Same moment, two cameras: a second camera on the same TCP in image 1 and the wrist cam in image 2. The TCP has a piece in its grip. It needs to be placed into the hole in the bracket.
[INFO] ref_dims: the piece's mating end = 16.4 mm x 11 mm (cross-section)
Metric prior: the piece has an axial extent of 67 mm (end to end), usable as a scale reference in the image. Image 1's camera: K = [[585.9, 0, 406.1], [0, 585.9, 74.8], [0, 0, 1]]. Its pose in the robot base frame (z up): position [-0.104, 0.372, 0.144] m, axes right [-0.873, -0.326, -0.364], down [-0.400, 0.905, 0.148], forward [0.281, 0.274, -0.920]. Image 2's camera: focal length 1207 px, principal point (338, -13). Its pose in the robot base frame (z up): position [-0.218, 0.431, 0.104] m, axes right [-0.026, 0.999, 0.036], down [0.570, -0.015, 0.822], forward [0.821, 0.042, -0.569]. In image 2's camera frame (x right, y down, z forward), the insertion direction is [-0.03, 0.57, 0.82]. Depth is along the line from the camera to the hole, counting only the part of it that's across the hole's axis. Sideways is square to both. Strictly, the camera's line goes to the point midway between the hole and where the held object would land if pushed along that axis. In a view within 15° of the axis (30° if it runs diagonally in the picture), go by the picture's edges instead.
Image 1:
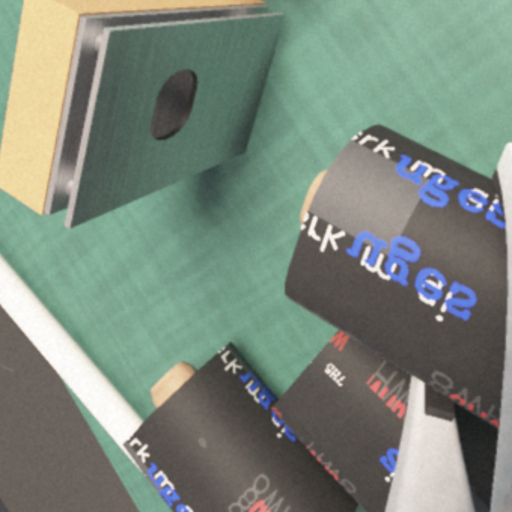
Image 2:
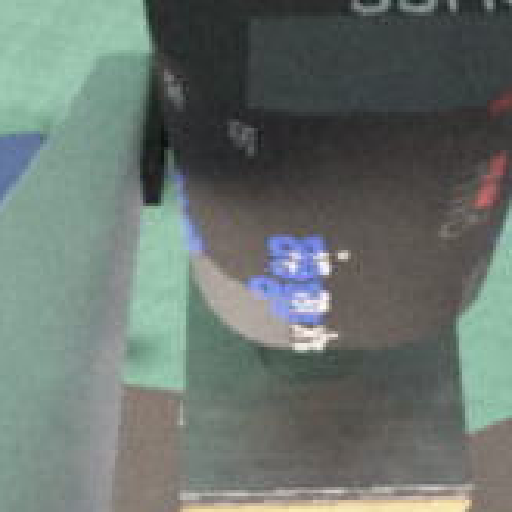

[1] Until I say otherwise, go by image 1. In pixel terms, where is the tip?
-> (314, 196)
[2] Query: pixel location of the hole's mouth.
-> (174, 105)
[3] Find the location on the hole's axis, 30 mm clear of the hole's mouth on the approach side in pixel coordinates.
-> (277, 161)
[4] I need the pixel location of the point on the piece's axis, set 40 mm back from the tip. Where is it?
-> (481, 288)
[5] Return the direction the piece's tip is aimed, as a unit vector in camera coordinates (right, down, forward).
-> [-0.87, -0.40, 0.28]
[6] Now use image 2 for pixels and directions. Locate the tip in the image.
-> (339, 241)
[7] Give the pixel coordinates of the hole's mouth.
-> (312, 341)
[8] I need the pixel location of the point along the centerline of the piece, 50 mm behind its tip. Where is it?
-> (352, 49)
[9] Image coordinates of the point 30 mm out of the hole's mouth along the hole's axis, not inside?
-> (314, 273)
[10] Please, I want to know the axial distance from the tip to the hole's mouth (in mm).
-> 41.0 mm
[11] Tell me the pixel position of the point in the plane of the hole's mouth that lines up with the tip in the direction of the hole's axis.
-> (332, 341)
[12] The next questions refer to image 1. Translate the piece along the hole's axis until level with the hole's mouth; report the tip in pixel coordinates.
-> (171, 117)
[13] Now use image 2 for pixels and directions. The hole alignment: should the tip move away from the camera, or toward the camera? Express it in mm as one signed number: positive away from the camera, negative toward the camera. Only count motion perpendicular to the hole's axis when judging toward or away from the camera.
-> -0.3
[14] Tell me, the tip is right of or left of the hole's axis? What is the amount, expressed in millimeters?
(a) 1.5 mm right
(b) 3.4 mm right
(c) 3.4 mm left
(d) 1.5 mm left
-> b
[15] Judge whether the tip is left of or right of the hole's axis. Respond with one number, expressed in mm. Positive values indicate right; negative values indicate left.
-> 3.4
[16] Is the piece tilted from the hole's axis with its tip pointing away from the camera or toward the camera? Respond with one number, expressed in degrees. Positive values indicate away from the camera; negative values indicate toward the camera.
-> 0
